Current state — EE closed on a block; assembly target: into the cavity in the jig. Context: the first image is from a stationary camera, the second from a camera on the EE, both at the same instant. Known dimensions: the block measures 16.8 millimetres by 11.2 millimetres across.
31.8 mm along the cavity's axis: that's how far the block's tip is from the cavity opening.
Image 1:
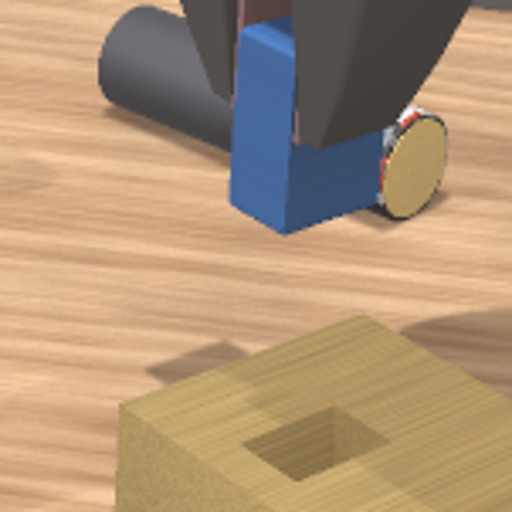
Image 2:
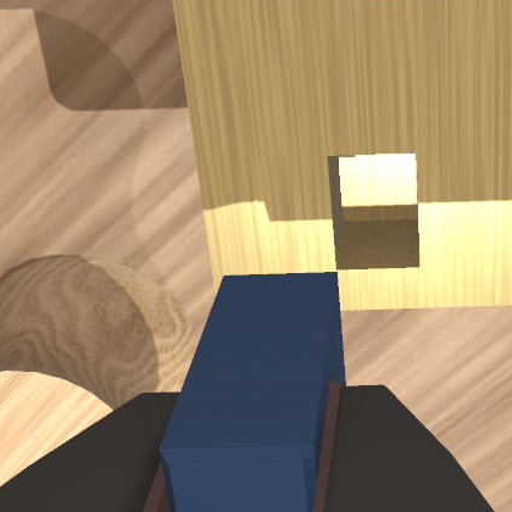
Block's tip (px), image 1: [303, 207]
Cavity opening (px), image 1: [316, 442]
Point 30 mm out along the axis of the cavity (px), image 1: [332, 245]
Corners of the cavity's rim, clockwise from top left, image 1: [238, 443], [334, 405], [393, 442], [296, 482]
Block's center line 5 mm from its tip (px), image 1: [305, 174]
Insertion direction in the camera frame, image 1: [-0.07, 0.92, 0.38]
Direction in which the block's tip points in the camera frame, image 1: [-0.07, 0.92, 0.38]
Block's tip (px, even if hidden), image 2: [289, 340]
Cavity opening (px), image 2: [375, 213]
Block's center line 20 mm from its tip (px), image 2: [259, 482]
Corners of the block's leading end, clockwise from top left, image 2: [233, 277], [330, 274], [340, 398], [250, 401]
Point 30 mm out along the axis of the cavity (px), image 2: [366, 340]
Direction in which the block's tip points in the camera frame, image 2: [-0.02, -0.42, 0.91]
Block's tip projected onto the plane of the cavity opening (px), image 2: [317, 204]
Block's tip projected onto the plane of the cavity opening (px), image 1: [287, 414]
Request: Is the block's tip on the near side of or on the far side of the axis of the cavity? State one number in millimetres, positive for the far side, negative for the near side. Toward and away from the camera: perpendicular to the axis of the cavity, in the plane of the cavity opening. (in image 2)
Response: -0.1
